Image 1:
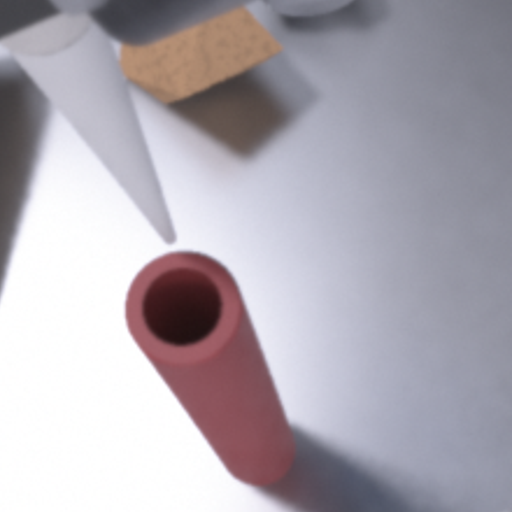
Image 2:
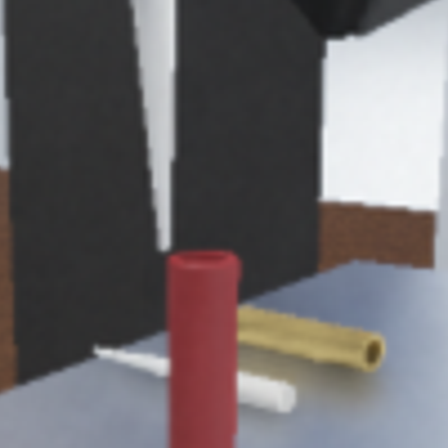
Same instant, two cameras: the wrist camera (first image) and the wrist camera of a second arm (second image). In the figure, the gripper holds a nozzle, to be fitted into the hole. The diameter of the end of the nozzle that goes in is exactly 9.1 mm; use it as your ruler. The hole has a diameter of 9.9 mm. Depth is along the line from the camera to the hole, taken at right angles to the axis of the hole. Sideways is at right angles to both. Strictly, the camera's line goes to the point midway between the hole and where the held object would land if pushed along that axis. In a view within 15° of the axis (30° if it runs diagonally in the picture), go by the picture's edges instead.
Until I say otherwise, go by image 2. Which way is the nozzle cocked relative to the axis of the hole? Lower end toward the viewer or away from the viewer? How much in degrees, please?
0 deg
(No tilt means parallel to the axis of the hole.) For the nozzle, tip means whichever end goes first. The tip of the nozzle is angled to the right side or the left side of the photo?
It is angled to the right side.
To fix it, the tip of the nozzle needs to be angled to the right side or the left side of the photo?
It needs to be angled to the left side.
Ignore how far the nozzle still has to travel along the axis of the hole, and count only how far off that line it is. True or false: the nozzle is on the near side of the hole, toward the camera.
False
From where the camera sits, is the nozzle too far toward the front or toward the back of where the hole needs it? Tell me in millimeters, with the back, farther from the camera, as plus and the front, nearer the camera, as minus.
+2.6 mm
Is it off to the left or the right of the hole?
left
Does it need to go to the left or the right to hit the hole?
right
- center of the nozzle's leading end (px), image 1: x=170, y=238
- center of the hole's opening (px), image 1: x=182, y=306
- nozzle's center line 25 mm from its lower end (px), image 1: x=124, y=153
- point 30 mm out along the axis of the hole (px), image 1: x=134, y=222
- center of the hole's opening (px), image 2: x=203, y=257
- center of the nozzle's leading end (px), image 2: x=164, y=250
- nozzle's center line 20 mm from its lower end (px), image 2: x=160, y=154
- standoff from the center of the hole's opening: 1.2 mm
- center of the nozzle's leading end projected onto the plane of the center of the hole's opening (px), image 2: x=164, y=255
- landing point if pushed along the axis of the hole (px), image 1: x=171, y=241
